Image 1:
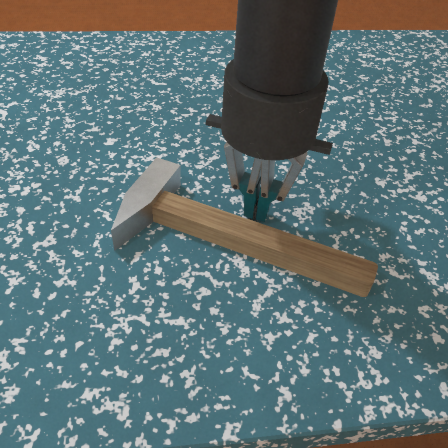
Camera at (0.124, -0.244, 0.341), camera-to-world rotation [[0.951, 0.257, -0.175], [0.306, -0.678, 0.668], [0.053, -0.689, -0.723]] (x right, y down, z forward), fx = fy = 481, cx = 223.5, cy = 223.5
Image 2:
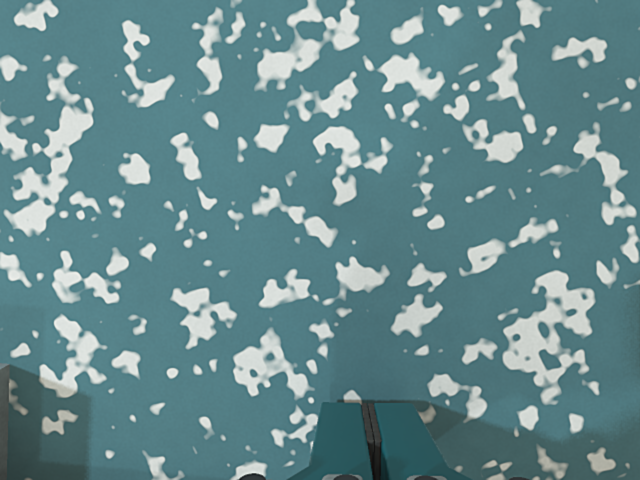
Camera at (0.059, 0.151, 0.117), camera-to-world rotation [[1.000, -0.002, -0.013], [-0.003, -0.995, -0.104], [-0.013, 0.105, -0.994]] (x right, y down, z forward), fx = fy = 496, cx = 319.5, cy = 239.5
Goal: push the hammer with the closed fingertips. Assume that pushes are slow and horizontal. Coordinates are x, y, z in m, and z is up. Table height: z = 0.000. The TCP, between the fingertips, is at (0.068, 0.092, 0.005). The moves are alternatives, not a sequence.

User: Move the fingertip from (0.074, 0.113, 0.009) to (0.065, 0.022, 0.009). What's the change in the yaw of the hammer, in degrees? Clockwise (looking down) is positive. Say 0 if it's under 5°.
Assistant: 30

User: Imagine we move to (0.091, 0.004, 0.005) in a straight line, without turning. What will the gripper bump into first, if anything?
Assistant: The hammer

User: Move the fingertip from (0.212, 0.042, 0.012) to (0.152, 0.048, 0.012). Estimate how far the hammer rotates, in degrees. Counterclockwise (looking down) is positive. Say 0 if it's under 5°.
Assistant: 0
